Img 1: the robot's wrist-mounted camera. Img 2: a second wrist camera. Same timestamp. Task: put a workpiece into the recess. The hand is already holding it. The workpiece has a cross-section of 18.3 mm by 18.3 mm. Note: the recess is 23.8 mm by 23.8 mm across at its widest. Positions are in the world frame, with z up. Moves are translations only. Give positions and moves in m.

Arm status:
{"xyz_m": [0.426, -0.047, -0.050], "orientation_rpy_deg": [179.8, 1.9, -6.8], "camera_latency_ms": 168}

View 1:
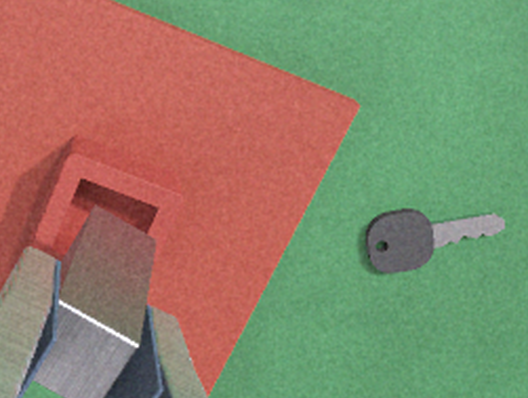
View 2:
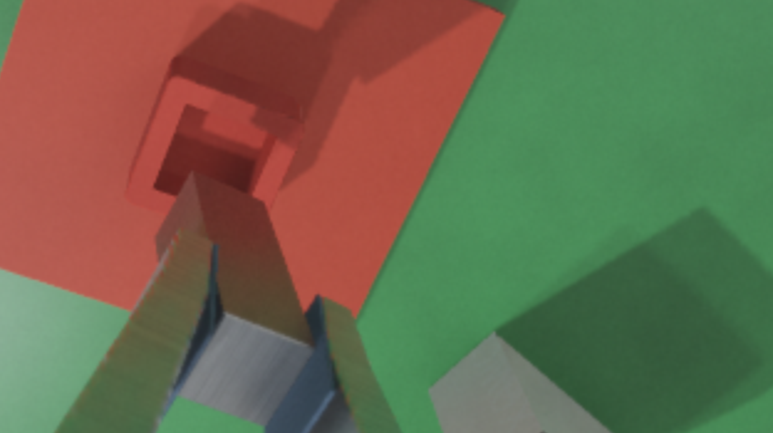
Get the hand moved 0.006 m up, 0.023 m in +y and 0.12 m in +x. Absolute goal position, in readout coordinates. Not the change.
[0.546, -0.024, -0.044]
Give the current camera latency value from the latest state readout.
168 ms
